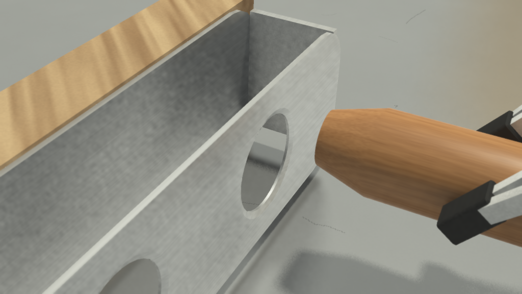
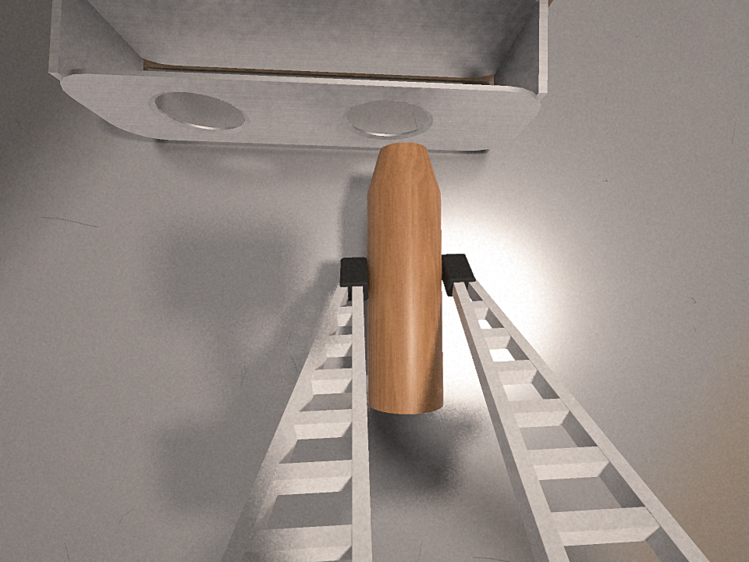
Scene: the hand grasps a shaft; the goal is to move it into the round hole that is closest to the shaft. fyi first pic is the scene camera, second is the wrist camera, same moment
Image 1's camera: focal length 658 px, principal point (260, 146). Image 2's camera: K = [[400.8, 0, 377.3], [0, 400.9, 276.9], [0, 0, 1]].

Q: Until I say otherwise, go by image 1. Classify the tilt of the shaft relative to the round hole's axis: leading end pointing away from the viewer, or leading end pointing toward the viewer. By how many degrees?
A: 1 degree toward
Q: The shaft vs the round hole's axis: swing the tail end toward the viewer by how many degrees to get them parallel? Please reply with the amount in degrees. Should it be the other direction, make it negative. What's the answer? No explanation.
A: 1
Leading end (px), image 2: (403, 151)
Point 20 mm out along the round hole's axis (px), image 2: (386, 171)
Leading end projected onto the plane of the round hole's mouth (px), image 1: (278, 122)
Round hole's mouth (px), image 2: (387, 122)
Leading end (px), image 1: (325, 137)
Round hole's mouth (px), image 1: (268, 163)
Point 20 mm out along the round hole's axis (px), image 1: (327, 184)
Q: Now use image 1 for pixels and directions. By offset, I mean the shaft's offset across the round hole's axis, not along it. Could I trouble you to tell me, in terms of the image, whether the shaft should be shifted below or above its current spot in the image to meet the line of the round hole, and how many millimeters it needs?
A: Below, 13.0 mm
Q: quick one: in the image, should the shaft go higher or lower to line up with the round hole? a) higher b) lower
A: b
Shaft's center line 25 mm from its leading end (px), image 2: (403, 219)
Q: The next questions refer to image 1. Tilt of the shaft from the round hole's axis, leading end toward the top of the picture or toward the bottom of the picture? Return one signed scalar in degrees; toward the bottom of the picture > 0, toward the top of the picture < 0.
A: 1
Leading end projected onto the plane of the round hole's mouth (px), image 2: (404, 108)
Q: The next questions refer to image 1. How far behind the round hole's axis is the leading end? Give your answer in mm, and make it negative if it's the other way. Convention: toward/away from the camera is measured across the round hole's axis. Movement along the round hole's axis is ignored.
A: -3.0
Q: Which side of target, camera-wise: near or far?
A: Near.
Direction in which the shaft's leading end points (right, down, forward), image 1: [-0.90, -0.28, 0.35]
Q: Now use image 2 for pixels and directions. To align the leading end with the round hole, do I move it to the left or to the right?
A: Left
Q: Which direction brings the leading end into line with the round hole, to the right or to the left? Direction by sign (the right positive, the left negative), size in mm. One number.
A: -6.4
